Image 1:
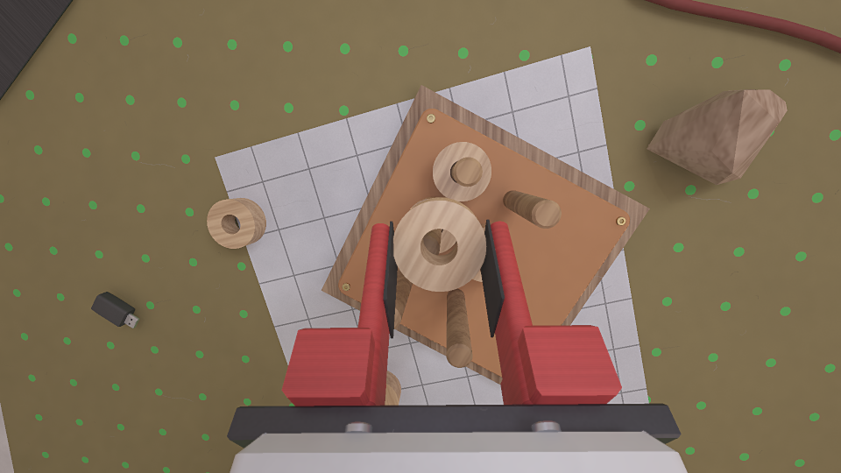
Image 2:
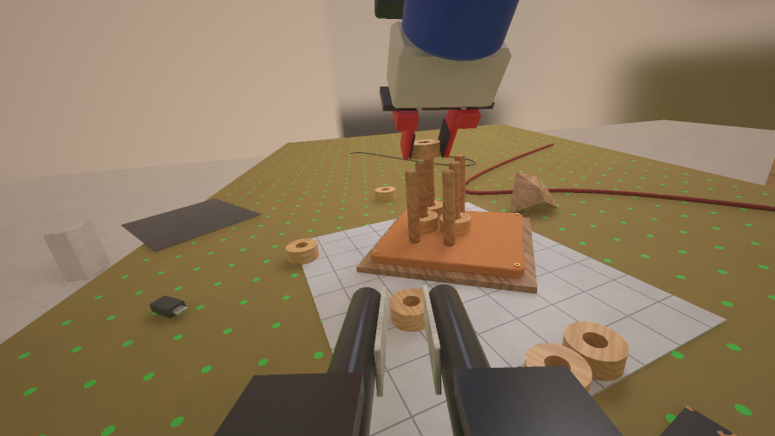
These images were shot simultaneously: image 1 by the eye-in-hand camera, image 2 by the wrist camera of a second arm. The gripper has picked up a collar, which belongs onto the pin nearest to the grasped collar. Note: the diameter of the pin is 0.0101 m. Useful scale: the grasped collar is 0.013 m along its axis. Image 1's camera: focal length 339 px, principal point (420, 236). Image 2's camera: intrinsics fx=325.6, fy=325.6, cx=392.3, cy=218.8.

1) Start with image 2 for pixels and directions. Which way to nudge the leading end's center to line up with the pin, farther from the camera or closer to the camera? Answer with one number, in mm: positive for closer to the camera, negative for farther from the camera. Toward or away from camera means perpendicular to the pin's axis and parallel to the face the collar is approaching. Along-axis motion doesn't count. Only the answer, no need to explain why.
+5.7

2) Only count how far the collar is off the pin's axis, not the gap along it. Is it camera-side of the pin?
No.

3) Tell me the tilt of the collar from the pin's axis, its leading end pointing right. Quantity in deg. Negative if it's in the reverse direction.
0.0

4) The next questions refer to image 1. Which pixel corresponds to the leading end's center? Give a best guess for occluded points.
(440, 239)

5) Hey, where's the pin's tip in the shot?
(425, 249)

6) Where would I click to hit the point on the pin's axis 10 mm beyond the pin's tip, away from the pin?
(423, 256)

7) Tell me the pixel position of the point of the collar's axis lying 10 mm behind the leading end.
(439, 245)

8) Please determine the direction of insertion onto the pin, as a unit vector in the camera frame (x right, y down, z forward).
[0.08, -0.19, 0.98]

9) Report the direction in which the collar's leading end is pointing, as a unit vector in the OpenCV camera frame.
[0.08, -0.19, 0.98]

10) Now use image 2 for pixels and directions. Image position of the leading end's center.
(424, 156)

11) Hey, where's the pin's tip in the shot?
(420, 162)

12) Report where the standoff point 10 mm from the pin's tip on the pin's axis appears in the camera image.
(419, 151)

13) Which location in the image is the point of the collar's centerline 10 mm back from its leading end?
(424, 145)

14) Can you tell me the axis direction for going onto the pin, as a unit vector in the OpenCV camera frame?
[0.08, 0.93, 0.37]

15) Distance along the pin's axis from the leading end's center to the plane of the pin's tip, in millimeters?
3.8 mm

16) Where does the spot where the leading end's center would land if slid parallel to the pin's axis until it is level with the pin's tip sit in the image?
(424, 160)

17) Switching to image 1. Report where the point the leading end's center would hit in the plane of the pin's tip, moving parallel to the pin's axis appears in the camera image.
(440, 237)

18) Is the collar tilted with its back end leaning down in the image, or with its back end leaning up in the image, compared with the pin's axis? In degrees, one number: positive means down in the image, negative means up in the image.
0.0
